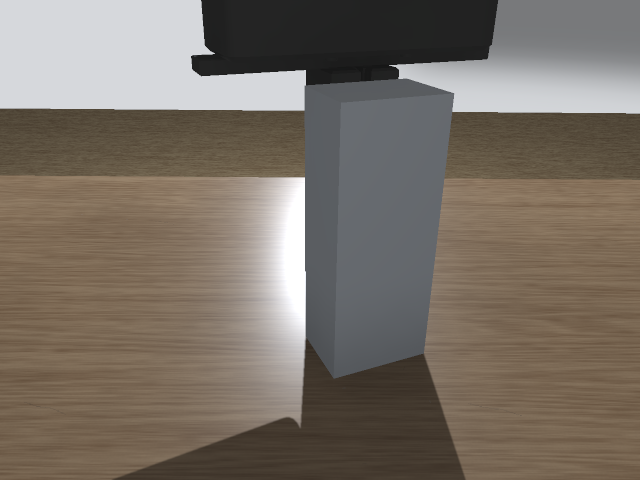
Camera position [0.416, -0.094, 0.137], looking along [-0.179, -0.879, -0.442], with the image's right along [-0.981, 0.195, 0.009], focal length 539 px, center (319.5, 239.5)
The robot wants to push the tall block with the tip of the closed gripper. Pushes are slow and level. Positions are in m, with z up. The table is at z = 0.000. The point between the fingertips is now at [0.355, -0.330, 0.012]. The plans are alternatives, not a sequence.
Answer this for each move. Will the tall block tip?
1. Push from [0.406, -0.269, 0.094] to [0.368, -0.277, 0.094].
Yes.
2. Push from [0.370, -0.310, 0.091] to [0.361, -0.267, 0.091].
Yes.
